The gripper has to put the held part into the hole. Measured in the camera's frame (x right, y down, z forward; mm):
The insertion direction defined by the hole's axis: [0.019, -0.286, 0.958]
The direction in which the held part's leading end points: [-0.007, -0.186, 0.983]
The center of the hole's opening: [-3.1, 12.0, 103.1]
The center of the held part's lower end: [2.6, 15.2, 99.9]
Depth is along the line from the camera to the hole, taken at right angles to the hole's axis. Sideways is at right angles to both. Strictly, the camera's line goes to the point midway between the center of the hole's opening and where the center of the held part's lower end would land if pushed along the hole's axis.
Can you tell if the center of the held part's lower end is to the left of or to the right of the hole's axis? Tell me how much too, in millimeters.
5.9 mm right
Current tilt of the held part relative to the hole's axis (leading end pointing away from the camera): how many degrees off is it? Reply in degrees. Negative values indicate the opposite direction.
6
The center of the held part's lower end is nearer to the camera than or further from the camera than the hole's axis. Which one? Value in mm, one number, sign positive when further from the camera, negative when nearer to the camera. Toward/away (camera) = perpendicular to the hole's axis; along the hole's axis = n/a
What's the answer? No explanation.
1.9
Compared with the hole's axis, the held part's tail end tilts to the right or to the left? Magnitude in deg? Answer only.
1° right
